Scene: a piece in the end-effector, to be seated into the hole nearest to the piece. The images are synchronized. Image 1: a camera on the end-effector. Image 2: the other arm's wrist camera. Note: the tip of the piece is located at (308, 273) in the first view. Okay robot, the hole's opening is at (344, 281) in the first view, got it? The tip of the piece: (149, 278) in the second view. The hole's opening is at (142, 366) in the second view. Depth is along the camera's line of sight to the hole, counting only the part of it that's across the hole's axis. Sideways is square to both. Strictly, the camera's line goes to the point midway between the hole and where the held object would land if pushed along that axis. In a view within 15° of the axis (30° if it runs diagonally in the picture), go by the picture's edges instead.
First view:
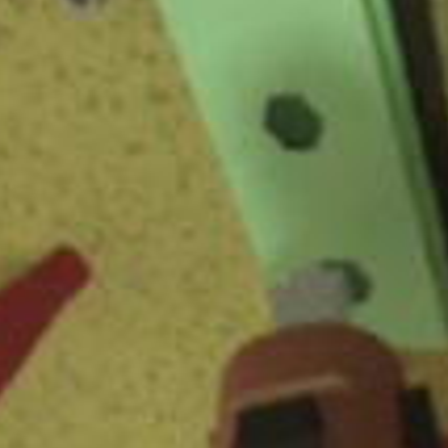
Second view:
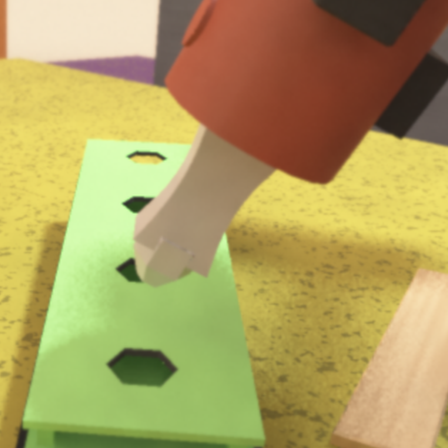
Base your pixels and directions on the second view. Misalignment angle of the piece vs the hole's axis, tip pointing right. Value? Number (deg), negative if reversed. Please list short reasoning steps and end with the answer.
Tip at (149, 278)
50 mm back along its center line: (296, 54)
If it were straight, that would be at (169, 16)
The difference has a component of 129.8 px right
At about 6.04 px/mm, that's 129.8 / 6.04 = 21.5 mm
Its rear end leans asin(21.5 / 50) = 25° that way, so its tip points left
=> -25
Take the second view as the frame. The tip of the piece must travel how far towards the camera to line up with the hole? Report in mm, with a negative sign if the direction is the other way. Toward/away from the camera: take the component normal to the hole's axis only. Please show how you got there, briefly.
The second view: tip at (149, 278), hole at (142, 366)
The first view: tip at (308, 273), hole at (344, 281)
Let g be the gap along the axis, d the offset away from the second view's camera, and s the offset to the right in the second view
s ≈ 0.0 mm
In the second view it looks 17.2 mm out along the axis: 0.82 g + 0.57 d = 17.2
In the first view it looks 2.5 mm out along the axis: 0.72 g - 0.55 d - 0.42 s = 2.5
Solving: g = 12.6 mm, d = 12.0 mm
=> 12.0
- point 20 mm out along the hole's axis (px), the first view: (308, 341)
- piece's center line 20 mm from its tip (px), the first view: (310, 335)
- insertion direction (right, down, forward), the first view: [0.42, -0.71, 0.57]
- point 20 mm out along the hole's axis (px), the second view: (149, 273)
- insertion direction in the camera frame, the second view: [-0.03, 0.89, 0.45]
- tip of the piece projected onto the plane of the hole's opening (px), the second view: (144, 332)
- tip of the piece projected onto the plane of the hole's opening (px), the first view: (331, 236)
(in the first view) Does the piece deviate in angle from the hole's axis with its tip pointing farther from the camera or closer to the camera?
farther
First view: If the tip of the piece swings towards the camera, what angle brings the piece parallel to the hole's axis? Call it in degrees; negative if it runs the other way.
16
